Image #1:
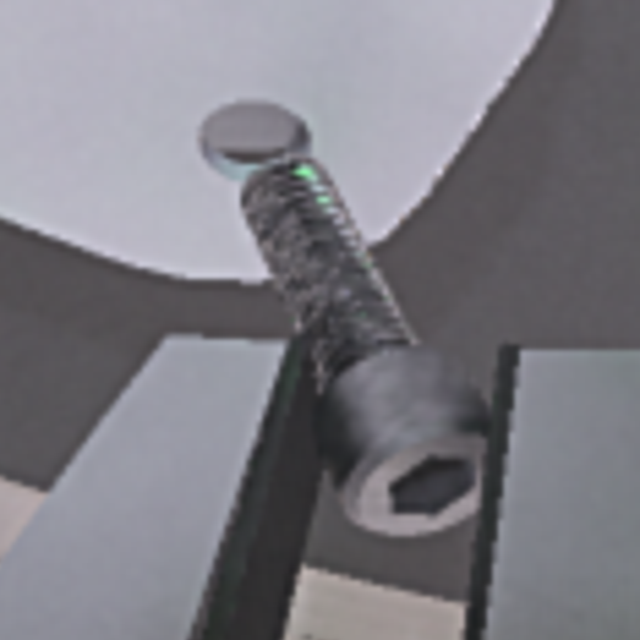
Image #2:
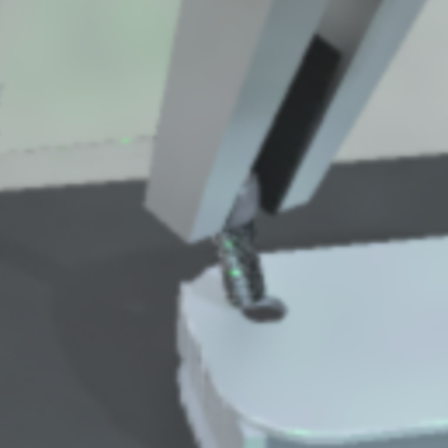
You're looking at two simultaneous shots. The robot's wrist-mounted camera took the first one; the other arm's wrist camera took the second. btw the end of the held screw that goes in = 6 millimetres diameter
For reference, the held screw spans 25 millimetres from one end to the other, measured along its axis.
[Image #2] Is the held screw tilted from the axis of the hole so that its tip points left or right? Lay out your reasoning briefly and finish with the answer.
Tip at [246, 295]
10 mm back along its center line: [236, 248]
If it were straight, that would be at [252, 238]
The difference has a component of 14.1 px left
At about 7.08 px/mm, that's 14.1 / 7.08 = 2.0 mm
Its rear end leans asin(2.0 / 10) = 12° that way, so its tip points right
Final answer: right
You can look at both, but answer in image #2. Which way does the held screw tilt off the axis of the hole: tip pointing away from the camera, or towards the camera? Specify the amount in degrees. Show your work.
If it were straight, the held screw would be seen about 55° from end-on
It's seen about 42° from end-on
Its rear end leans 55 - 42 = 13° towards the camera, so its tip points away from the camera
Final answer: 13 degrees away
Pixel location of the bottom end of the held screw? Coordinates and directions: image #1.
[283, 188]
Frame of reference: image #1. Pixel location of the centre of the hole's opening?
[254, 143]
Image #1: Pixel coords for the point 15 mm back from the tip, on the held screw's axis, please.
[366, 357]
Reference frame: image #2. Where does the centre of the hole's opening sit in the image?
[263, 309]
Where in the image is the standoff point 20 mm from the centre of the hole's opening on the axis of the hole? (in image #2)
[275, 192]
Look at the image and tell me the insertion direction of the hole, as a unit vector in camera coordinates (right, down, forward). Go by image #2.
[-0.04, 0.79, 0.61]
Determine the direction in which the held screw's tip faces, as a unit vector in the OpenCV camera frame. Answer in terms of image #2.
[0.18, 0.63, 0.76]
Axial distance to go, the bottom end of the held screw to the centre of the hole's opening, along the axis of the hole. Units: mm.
2.0 mm
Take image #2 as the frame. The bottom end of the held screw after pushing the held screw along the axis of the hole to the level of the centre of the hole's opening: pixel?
[245, 306]
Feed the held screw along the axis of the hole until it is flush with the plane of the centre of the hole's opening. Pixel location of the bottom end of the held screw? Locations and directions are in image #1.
[284, 167]
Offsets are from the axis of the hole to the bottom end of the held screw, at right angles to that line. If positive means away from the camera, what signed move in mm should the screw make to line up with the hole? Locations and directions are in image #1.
-1.9 mm
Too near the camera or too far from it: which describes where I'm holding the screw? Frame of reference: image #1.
Too far from it.
